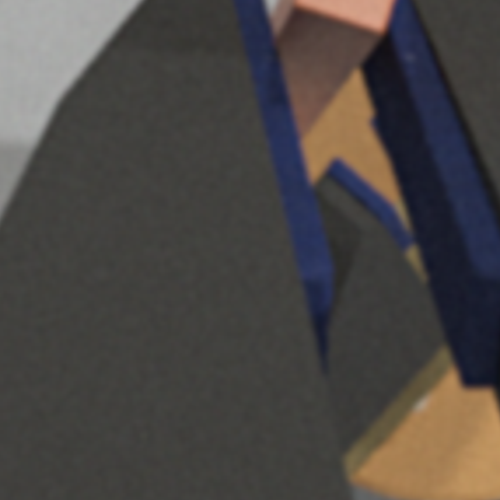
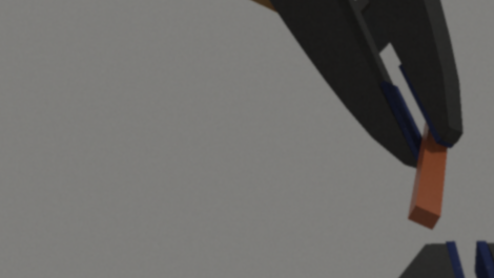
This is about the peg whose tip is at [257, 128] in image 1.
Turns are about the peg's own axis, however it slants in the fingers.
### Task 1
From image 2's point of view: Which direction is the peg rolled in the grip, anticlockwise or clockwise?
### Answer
anticlockwise
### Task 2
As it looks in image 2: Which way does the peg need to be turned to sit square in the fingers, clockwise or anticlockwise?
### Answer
clockwise
